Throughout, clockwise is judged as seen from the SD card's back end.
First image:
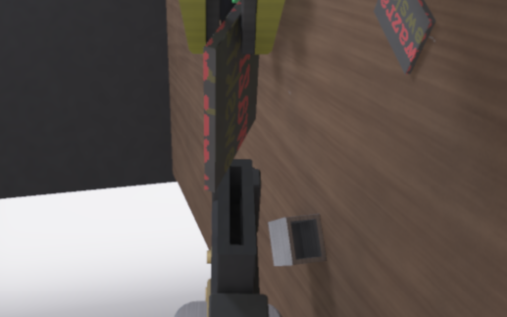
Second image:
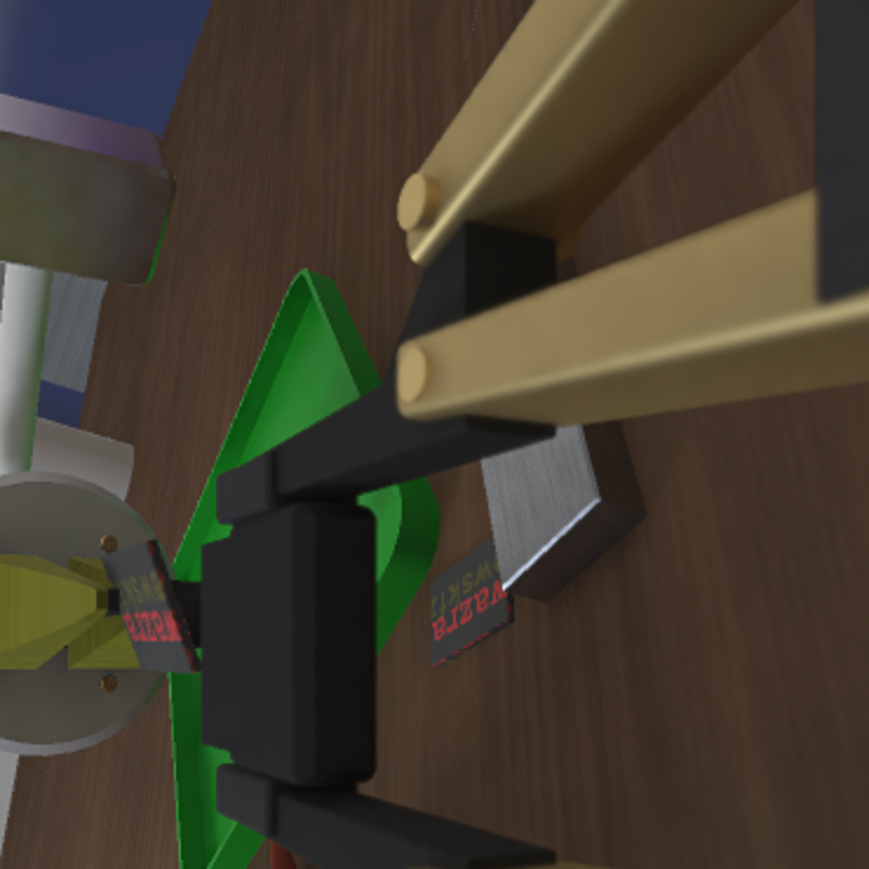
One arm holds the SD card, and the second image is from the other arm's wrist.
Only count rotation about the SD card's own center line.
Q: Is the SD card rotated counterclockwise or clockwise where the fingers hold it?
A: clockwise

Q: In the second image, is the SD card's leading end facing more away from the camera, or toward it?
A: toward
